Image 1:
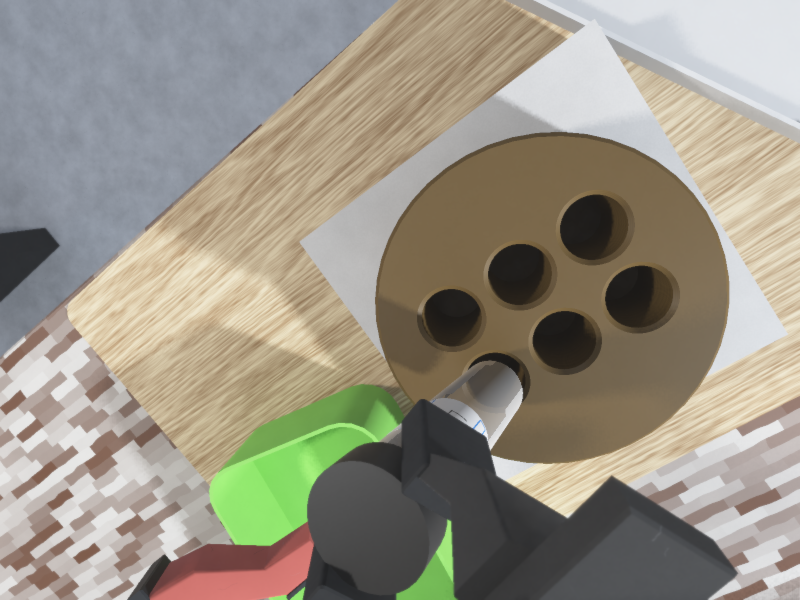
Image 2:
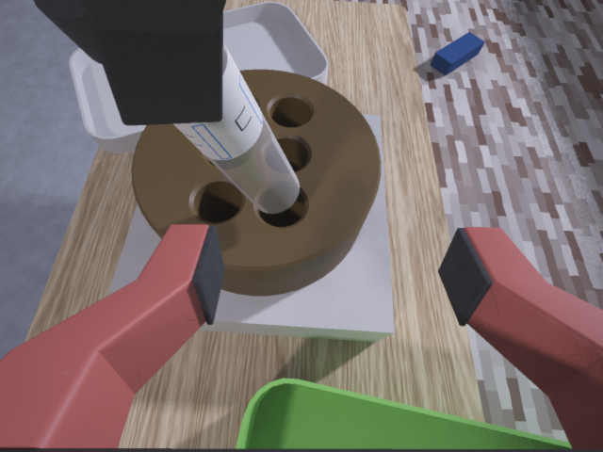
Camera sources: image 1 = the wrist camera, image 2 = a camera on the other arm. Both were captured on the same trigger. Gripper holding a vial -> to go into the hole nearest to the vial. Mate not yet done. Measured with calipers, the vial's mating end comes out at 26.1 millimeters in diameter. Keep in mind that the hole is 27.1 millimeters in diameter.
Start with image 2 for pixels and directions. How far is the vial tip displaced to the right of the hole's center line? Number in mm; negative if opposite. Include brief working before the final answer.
Tip at [275, 190], hole at [281, 203]
Gap along the axis ≈ 13.7 mm
Pushed straight in, it lands at [276, 203]
Its miss has a component of 4.8 px to the left
Scale that way ≈ 1.79 px/mm
Offset = 4.8 / 1.79 = 2.7 mm
=> -2.7

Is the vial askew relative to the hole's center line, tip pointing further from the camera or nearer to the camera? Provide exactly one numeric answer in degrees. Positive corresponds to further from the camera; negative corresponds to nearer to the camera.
7
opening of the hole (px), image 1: [495, 382]
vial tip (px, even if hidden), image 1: [492, 389]
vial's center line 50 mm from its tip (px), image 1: [455, 429]
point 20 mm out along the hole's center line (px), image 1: [496, 401]
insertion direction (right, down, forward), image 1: [0.15, -0.24, 0.96]
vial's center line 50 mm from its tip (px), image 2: [236, 138]
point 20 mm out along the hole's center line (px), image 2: [280, 184]
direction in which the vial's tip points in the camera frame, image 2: [0.22, 0.30, 0.93]
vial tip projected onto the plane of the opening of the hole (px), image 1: [491, 377]

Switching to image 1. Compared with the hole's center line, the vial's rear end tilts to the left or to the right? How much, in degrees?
left, 15°

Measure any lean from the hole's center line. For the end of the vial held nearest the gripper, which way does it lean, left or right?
left
